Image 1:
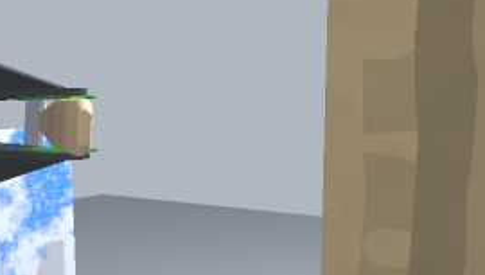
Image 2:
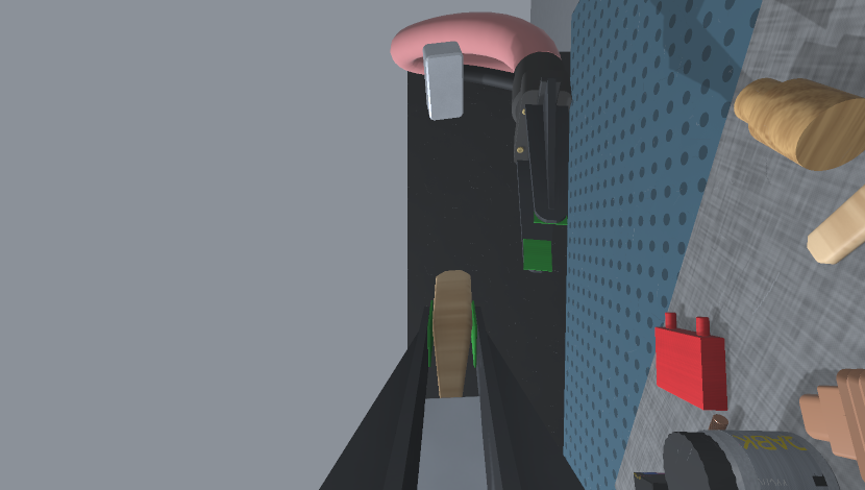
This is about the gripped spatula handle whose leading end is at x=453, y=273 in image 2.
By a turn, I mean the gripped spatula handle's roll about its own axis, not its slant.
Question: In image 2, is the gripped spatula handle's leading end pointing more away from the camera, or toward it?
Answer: away
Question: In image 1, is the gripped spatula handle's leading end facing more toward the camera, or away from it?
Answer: toward
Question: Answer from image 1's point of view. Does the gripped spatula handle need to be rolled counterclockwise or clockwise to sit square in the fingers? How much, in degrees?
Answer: counterclockwise, 6 deg
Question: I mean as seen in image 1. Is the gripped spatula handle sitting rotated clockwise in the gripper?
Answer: yes
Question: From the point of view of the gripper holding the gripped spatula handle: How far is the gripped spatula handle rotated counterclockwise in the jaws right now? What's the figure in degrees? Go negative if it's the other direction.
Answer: 6
